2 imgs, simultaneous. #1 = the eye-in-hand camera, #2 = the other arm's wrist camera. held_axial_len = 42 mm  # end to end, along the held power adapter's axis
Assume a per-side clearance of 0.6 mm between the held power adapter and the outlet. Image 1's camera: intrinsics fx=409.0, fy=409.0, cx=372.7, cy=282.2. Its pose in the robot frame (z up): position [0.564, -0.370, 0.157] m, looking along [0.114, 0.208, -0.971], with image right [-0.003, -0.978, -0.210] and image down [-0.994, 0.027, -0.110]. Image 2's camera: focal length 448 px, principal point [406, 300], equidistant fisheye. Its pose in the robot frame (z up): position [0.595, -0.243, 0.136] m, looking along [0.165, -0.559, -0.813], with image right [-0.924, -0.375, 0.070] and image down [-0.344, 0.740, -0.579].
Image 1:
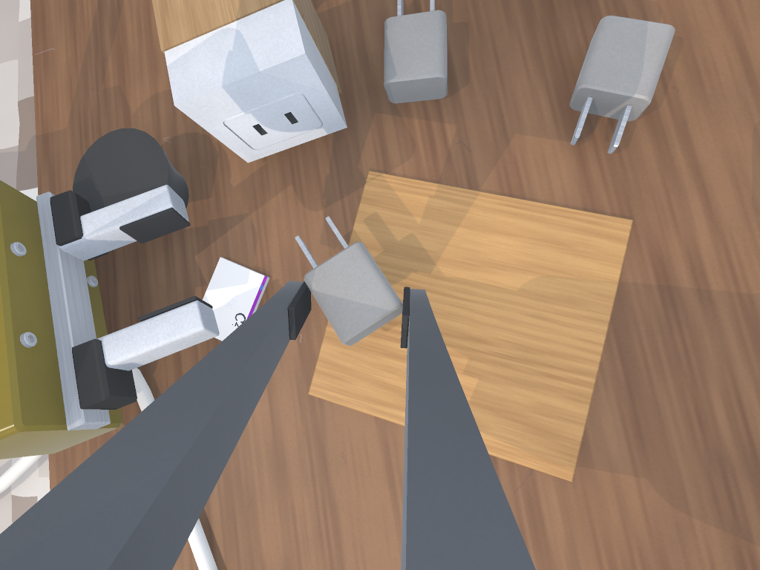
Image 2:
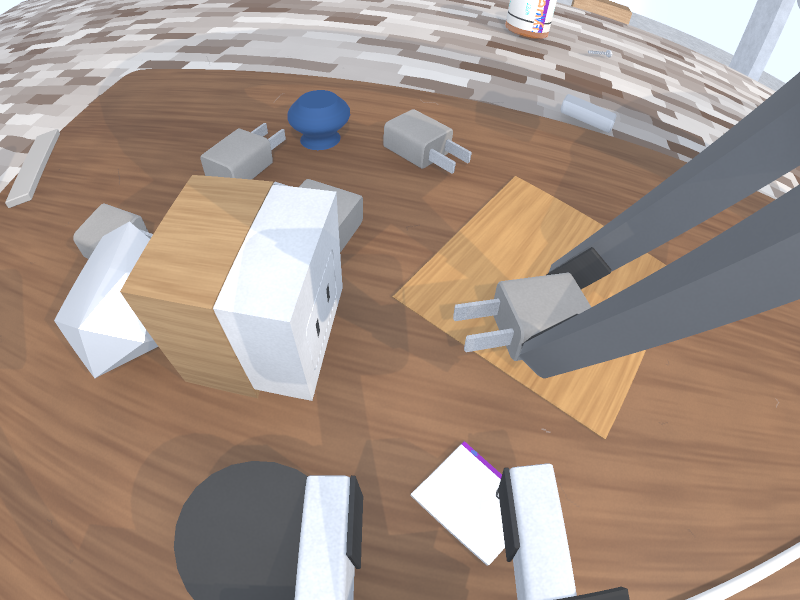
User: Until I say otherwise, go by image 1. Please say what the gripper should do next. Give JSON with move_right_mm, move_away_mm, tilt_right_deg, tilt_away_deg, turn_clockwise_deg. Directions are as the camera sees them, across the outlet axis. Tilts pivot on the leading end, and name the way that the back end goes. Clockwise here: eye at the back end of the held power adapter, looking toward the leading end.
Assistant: {"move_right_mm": -4.8, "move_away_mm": -2.6, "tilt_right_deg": -17, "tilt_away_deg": 8, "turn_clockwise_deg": -8}
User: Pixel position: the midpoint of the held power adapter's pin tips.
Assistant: [313, 229]
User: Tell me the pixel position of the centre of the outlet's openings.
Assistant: [275, 124]
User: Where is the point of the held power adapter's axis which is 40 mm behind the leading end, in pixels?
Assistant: [372, 322]
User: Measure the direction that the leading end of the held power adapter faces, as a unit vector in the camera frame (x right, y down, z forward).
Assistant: [-0.53, -0.81, 0.24]
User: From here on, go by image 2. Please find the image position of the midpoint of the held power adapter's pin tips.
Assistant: [459, 328]
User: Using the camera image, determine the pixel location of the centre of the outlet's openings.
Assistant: [323, 310]
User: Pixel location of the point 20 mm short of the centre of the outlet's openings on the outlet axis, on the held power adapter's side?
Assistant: [388, 320]
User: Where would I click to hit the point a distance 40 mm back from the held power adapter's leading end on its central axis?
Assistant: [572, 310]
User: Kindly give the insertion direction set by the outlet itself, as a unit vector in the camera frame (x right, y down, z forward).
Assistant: [-0.99, -0.15, 0.02]
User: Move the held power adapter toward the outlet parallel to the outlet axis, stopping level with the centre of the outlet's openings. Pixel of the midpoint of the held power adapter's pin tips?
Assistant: [327, 307]
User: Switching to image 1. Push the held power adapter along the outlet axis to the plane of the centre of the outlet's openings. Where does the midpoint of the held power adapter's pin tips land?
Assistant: [289, 125]
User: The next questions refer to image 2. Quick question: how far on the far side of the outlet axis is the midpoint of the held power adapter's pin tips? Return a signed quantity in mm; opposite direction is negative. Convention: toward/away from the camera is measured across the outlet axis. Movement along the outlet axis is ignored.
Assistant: 5.4
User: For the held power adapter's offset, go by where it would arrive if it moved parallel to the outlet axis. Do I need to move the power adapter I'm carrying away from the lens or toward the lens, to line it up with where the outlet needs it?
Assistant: I need to move it toward the lens.
